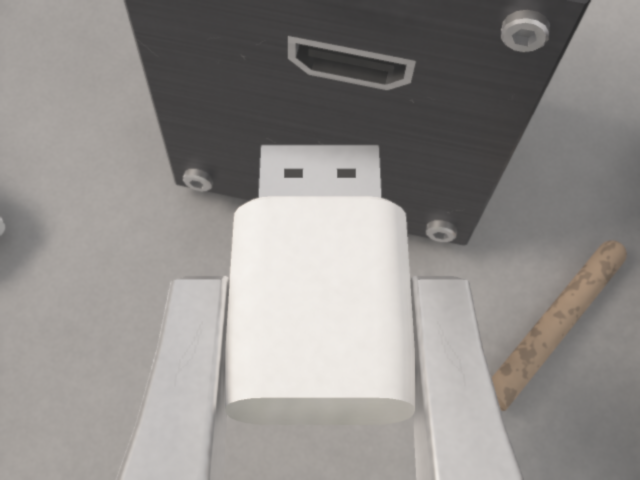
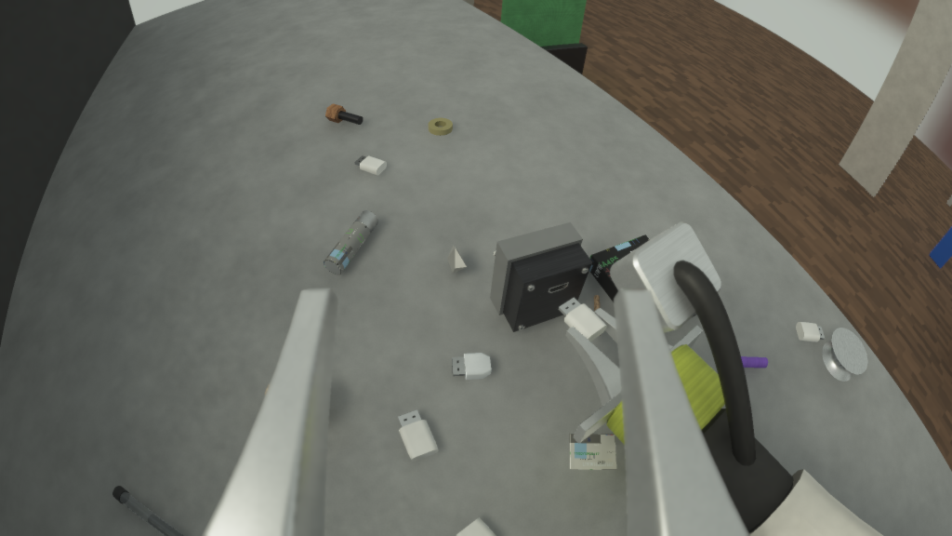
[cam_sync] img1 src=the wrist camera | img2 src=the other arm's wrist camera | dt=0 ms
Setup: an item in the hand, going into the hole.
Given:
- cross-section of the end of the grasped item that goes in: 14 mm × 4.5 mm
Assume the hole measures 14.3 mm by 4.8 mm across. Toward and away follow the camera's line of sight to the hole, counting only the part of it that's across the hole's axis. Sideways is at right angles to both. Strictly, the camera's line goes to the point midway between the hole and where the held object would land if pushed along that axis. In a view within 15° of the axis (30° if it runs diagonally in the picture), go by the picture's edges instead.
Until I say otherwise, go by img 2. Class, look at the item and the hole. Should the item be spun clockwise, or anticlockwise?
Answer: clockwise
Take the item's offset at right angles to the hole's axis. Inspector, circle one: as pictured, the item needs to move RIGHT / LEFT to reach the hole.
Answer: Right
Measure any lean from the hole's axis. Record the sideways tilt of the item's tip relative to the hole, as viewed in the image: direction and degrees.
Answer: Left, 13°
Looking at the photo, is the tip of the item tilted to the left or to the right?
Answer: To the left.
